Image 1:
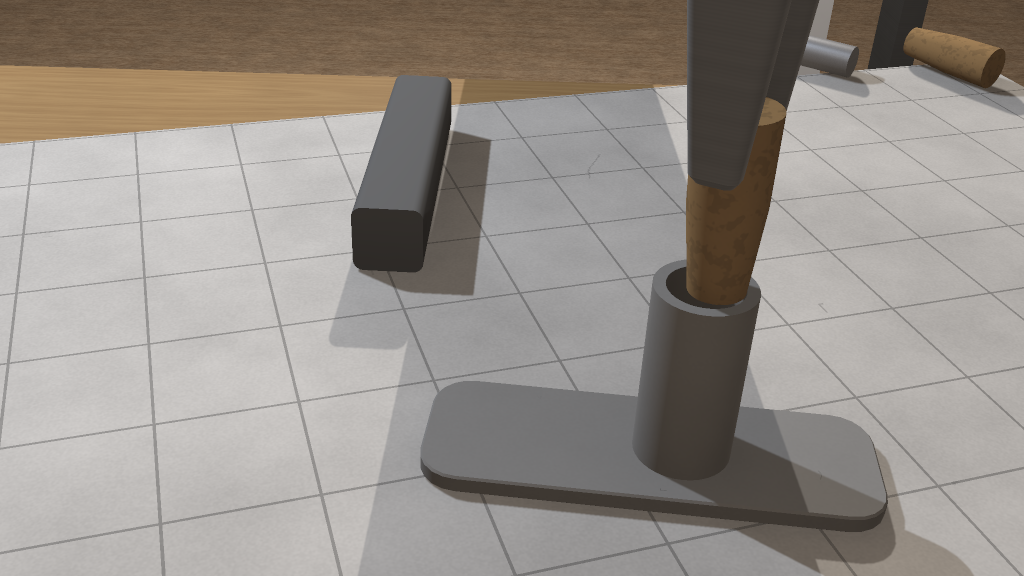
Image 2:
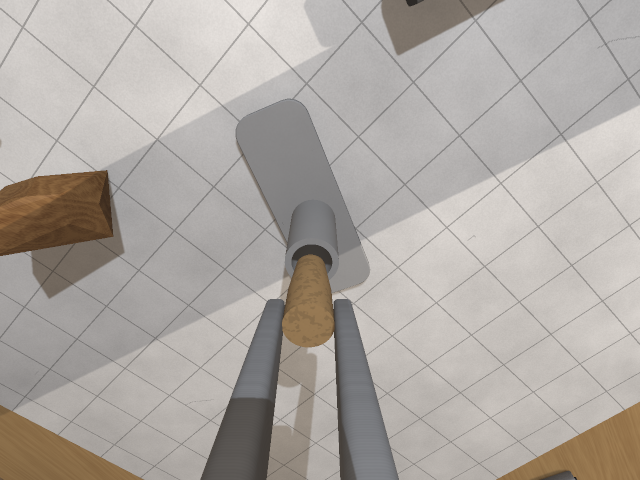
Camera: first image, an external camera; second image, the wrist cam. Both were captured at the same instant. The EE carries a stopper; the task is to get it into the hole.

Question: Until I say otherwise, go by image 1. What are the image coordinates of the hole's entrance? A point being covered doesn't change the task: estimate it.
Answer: [706, 286]
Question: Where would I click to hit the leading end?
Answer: [716, 289]
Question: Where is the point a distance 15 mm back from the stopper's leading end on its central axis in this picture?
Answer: [725, 221]
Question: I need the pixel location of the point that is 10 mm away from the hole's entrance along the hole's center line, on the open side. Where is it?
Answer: [713, 242]
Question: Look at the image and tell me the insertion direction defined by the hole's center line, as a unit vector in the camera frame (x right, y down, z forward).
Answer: [-0.04, 0.85, 0.53]
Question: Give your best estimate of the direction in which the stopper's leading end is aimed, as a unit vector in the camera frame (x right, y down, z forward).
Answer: [-0.01, 0.86, 0.52]
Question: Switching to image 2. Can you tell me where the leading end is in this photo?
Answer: [310, 267]
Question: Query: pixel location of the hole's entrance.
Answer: [311, 262]
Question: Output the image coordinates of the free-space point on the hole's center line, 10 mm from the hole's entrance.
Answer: [311, 275]
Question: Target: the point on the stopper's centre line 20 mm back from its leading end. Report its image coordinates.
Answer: [309, 295]
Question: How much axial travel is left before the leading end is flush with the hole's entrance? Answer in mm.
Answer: 0.3 mm
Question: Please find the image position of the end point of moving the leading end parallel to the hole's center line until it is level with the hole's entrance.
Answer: [310, 267]
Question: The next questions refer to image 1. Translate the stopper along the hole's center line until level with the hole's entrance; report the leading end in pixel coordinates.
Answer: [716, 290]
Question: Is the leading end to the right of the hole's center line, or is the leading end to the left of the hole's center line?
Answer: right
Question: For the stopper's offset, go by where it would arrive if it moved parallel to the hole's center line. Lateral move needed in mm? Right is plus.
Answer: -2.0 mm
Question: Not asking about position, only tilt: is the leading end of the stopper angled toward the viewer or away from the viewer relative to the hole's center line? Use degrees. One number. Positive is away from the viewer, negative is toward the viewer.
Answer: -0.6
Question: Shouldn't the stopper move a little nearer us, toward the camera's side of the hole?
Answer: No
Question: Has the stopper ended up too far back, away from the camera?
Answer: No
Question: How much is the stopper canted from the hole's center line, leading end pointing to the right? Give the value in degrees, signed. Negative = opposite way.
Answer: 1.8
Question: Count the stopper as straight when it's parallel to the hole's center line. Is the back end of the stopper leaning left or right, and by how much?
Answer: Left, 1.8°
